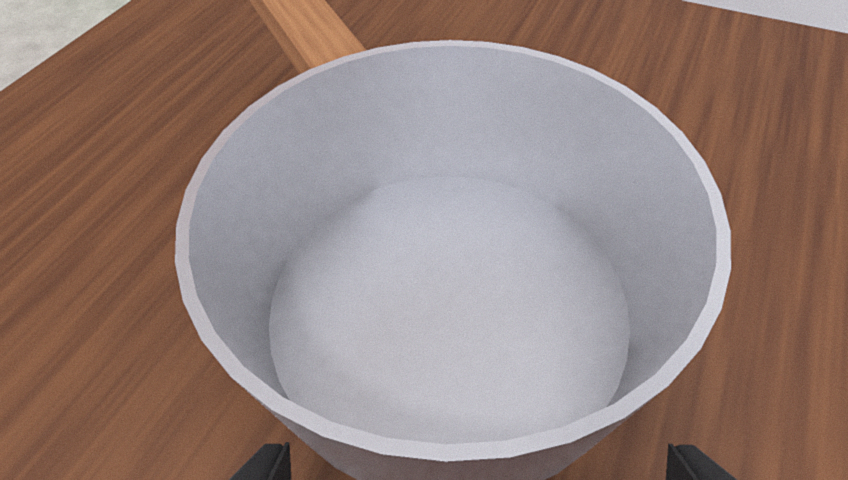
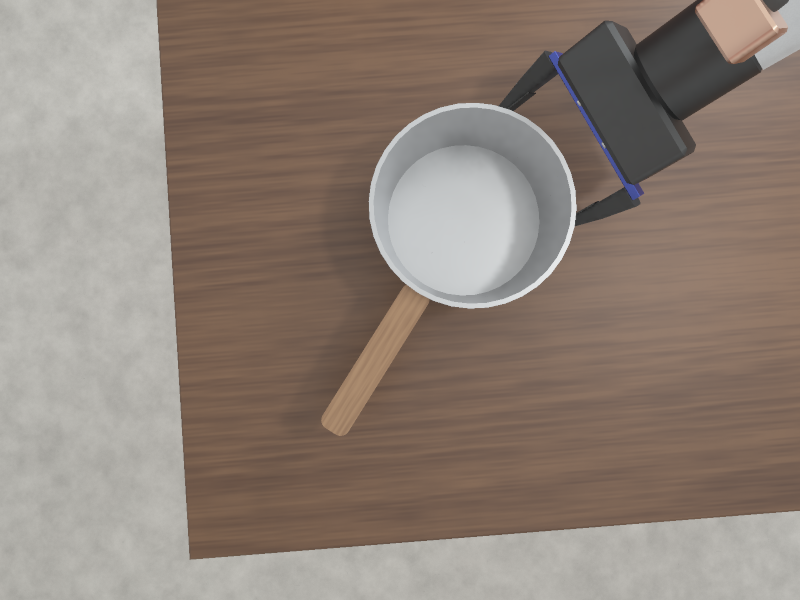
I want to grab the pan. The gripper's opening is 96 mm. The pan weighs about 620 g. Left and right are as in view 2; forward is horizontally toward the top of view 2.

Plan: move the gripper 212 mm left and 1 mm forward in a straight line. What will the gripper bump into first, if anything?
The pan
